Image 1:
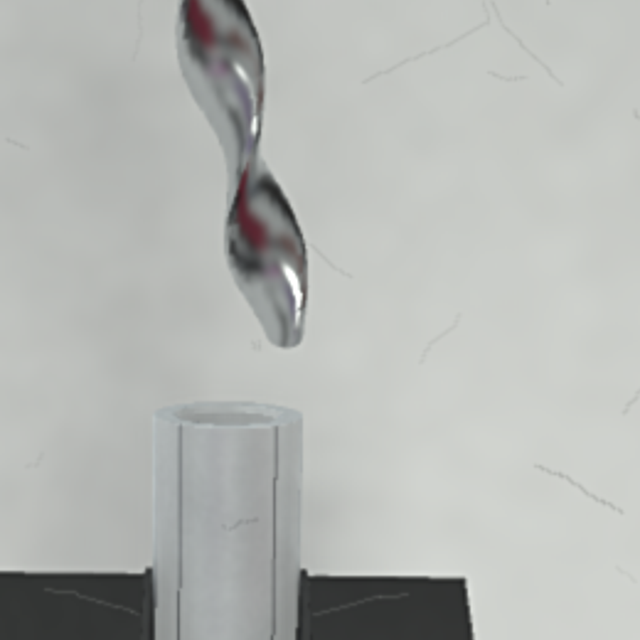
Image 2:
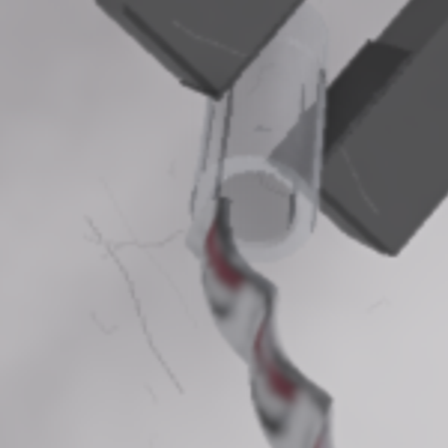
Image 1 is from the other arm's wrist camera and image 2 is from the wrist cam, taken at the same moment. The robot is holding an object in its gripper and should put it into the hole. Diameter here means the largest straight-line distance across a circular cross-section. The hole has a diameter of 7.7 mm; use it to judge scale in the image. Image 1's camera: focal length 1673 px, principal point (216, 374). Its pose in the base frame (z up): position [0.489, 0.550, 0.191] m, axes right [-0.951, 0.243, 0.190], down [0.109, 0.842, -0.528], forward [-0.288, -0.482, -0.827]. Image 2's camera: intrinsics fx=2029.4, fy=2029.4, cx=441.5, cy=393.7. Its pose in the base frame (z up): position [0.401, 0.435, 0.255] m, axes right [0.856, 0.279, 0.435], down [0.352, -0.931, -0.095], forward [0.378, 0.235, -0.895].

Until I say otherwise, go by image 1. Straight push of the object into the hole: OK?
No. Tilt the object's rear end 13° right and 14° away from the camera, pivoting on its leading end. Move the object 4.3 mm left and 0.9 mm towards the camera. Then push it straight in.
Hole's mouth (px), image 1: (228, 414)
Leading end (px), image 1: (284, 334)
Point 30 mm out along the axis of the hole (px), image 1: (232, 22)
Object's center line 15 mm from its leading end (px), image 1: (242, 152)
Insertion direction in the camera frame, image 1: [-0.01, 0.99, 0.15]
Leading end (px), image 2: (208, 223)
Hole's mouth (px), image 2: (253, 210)
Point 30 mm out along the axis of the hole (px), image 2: (229, 414)
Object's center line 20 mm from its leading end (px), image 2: (269, 355)
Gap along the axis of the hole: 6.2 mm
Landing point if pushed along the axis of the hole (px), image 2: (213, 185)
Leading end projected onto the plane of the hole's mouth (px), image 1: (282, 413)
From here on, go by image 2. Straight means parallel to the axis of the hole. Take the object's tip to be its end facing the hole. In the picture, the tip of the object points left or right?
left
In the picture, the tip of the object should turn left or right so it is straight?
right
